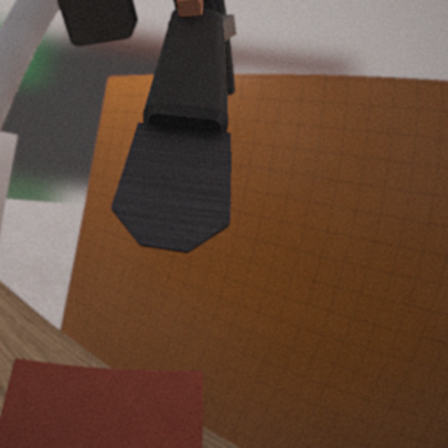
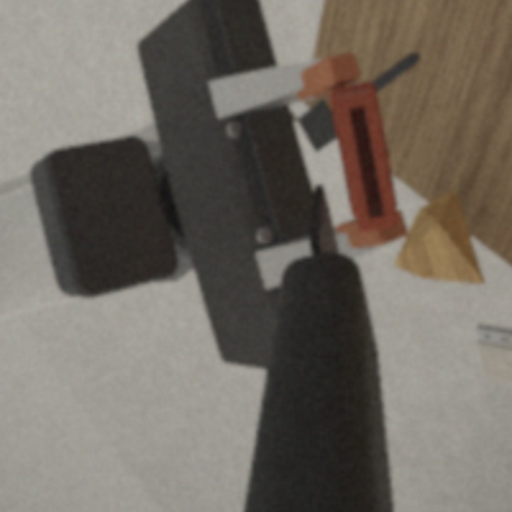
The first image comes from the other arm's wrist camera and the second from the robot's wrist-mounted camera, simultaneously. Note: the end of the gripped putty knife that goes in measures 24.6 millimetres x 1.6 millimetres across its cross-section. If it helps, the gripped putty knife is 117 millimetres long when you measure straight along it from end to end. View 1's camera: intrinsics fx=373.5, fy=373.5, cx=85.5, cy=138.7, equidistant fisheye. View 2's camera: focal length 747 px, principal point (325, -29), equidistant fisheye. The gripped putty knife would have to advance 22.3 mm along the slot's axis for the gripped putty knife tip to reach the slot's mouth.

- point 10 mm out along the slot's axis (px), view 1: (113, 327)
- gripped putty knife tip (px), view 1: (163, 248)
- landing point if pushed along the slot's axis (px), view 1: (161, 360)
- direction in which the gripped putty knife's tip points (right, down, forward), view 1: [-0.29, 0.62, -0.73]
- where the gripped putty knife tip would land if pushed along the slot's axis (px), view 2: (332, 207)
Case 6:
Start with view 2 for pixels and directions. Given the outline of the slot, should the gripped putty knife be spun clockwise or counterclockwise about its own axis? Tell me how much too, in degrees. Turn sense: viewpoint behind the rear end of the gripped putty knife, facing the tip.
0.9° clockwise
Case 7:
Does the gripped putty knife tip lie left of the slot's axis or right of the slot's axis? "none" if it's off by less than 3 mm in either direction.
left
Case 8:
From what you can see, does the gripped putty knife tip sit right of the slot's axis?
no
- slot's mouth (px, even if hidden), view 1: (107, 375)
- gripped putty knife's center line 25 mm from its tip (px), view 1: (179, 161)
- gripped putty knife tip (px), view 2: (331, 227)
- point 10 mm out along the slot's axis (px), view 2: (368, 168)
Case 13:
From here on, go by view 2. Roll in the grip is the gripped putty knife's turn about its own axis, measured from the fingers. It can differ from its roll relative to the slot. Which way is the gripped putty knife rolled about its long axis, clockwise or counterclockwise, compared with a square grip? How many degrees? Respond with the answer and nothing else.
12.2° counterclockwise
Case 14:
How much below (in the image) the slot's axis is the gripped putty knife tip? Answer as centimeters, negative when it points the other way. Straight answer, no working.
1.05
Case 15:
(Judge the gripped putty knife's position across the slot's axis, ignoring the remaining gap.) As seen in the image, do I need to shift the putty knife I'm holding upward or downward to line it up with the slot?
upward
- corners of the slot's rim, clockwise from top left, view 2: (348, 108), (364, 105), (384, 216), (369, 219)
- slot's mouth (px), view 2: (366, 162)
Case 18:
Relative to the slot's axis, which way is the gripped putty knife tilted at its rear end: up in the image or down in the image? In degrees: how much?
9.4° down
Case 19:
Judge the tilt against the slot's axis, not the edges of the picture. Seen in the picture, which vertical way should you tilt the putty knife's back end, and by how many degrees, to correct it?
Up, 9.4°
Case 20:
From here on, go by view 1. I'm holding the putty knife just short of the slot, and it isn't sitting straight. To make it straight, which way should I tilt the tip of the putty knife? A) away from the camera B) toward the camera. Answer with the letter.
B
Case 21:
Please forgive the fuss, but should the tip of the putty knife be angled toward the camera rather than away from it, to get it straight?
Yes
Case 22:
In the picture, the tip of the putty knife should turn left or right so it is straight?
right
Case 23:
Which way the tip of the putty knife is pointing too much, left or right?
It points too much to the left.
